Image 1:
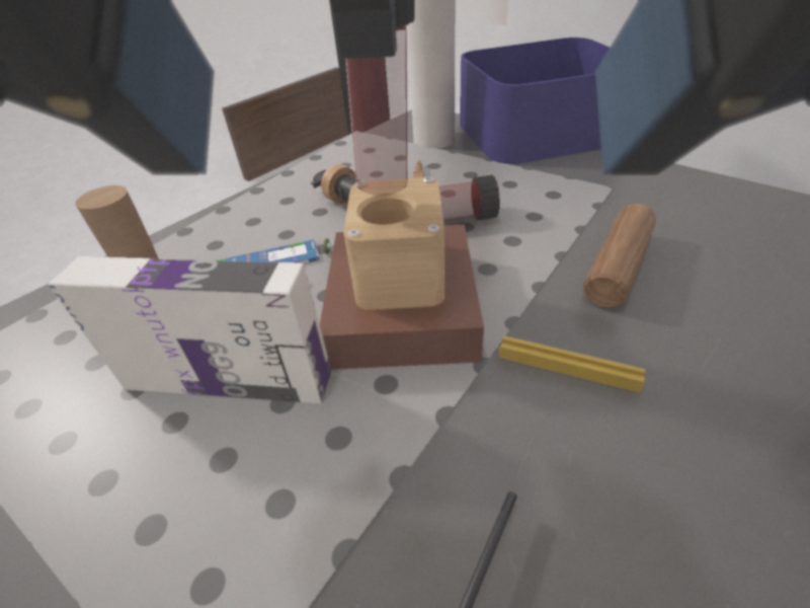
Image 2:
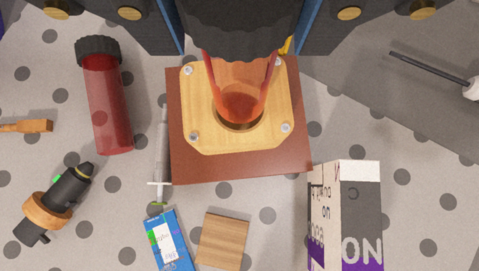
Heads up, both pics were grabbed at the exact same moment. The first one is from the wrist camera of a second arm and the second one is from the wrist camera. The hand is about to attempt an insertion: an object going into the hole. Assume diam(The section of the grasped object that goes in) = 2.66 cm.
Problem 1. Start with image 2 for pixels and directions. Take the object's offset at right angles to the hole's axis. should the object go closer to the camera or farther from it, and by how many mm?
farther from the camera, 1.1 mm
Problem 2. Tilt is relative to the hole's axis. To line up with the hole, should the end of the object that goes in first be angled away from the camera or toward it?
away
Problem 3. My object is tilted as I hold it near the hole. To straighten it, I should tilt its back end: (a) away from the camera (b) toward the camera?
b
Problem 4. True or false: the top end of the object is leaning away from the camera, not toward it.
True
